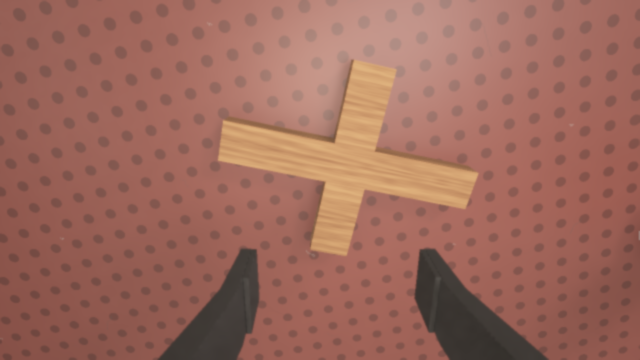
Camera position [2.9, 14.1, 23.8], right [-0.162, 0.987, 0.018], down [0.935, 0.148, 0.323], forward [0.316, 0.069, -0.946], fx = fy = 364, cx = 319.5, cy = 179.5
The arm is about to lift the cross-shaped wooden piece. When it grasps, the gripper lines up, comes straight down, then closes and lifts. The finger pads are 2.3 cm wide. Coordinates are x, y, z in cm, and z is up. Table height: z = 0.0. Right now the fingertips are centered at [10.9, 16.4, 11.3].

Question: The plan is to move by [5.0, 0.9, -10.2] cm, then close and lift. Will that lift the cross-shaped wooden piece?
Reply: Yes

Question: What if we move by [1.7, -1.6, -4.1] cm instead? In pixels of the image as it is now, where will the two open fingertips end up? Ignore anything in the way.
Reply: [235, 252] and [357, 252]

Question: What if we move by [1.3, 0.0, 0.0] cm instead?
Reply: [255, 301] and [408, 300]

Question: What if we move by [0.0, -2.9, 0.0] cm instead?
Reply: [183, 264] and [344, 264]
